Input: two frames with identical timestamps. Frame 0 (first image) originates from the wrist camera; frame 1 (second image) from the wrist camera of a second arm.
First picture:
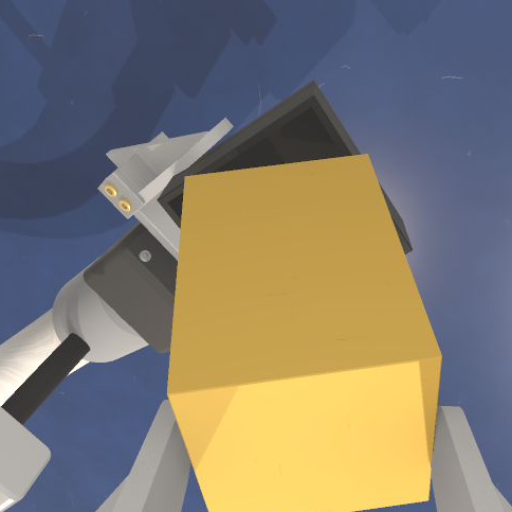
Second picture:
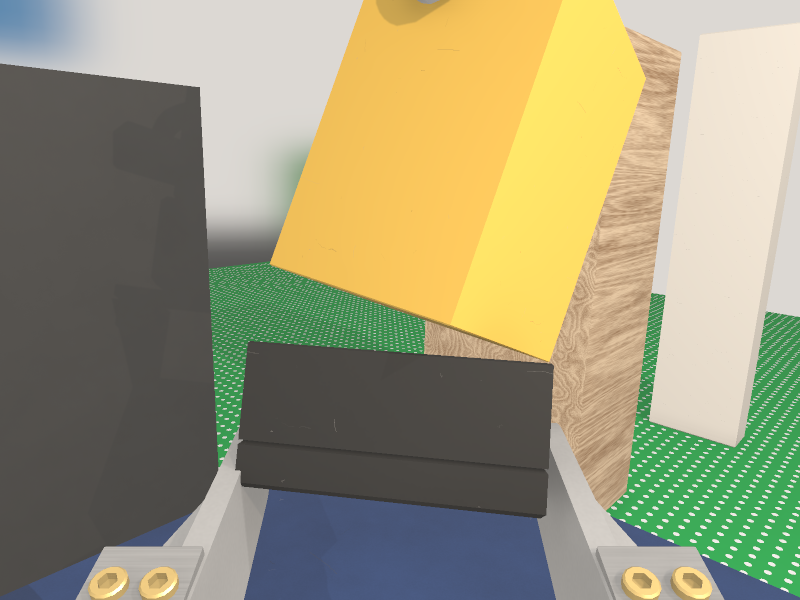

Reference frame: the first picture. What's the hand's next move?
Tilt the held block's back end 8° left and 13° closer to the camera, pivoting on its leading end. Twist it 28° counterclockwise, as seen from its back end. Then guide it straight in.
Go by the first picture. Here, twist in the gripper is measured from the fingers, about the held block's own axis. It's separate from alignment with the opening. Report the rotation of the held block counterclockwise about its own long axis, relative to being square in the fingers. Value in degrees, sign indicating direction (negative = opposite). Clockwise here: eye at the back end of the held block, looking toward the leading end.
5
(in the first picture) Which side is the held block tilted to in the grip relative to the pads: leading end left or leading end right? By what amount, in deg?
left, 7°
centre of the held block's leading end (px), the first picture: (285, 237)
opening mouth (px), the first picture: (286, 226)
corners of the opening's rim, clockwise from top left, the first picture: (167, 202), (311, 106), (403, 248), (266, 326)
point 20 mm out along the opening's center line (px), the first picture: (284, 249)
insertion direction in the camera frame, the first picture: [0.01, -0.44, 0.90]
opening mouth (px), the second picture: (411, 353)
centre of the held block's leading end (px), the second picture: (414, 315)
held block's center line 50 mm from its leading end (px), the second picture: (476, 137)
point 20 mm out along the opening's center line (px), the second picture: (416, 277)
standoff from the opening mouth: 10.0 mm
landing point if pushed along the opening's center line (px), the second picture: (411, 353)
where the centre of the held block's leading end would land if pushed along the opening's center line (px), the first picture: (287, 226)
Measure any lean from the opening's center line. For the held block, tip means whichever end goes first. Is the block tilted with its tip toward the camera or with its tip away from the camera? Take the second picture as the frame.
It's tilted 3° with its tip away from the camera.
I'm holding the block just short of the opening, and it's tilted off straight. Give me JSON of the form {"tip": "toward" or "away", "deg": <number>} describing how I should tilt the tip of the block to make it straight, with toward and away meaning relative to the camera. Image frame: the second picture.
{"tip": "toward", "deg": 3}
